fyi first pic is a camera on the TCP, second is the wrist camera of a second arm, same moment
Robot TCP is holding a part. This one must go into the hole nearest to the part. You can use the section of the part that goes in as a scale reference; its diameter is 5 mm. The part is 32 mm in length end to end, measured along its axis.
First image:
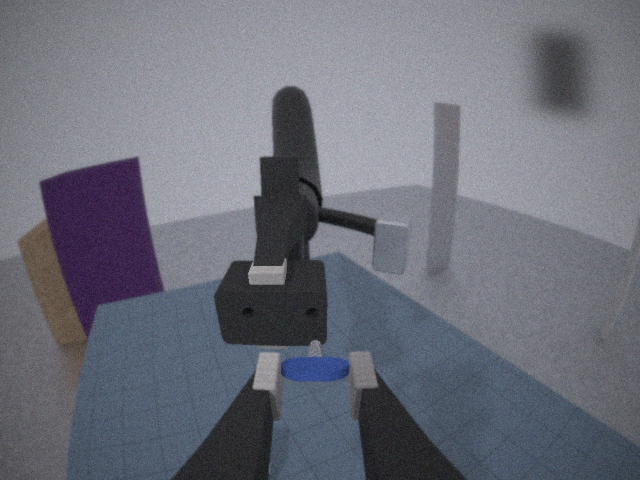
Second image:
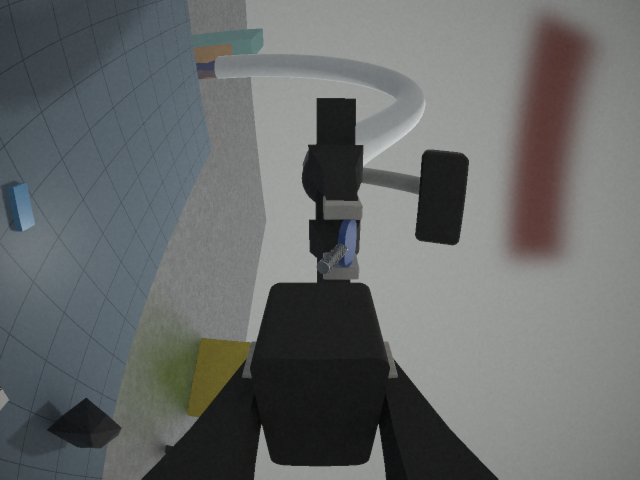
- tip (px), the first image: (315, 346)
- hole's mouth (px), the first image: (312, 313)
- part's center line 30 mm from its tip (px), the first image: (314, 374)
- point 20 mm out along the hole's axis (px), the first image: (312, 343)
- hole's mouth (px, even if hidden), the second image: (333, 301)
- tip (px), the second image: (322, 268)
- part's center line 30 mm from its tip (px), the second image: (351, 238)
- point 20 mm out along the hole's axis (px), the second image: (331, 269)
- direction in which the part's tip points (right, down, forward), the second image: [-0.41, 0.33, -0.85]
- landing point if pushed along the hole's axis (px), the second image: (323, 297)
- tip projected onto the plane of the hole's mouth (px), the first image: (315, 318)
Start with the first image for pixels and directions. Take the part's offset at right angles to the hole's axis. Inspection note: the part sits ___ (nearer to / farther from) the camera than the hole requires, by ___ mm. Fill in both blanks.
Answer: Farther from, 2.9 mm
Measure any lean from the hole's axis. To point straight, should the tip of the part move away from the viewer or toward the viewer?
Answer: toward
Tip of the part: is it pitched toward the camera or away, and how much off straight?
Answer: Away, 24°
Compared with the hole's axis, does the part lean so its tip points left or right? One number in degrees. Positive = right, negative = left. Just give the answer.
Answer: +1
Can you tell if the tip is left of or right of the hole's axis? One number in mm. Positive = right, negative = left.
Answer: +1.3
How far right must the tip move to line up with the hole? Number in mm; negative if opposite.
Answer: -1.3
